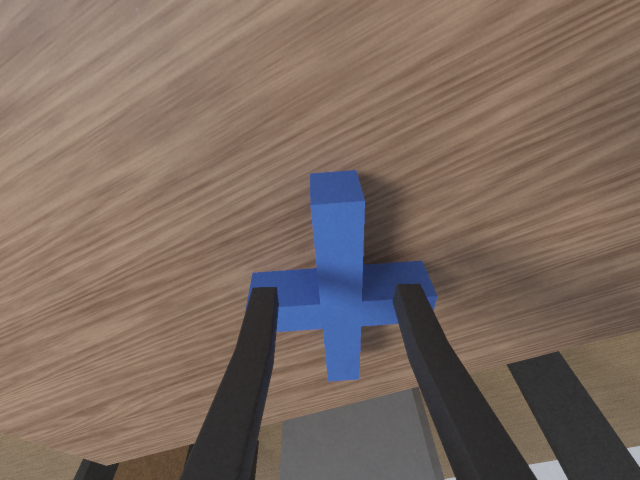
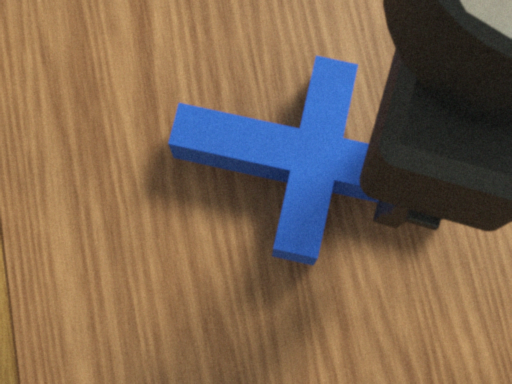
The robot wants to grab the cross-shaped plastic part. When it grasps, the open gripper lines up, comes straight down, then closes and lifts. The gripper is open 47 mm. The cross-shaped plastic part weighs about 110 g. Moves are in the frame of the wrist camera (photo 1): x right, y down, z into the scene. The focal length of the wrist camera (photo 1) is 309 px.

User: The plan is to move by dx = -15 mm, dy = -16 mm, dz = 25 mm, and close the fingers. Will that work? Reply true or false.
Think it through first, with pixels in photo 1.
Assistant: Open fingertips: [254, 253] and [350, 251]
Their height above the table: 14 mm
Way in: a finger hits the cross-shaped plastic part at [354, 277].
Answer: false

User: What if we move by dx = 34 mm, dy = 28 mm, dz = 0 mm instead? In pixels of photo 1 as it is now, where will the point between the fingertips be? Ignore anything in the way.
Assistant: [419, 365]

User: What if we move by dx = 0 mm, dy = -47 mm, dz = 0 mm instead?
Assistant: [336, 179]
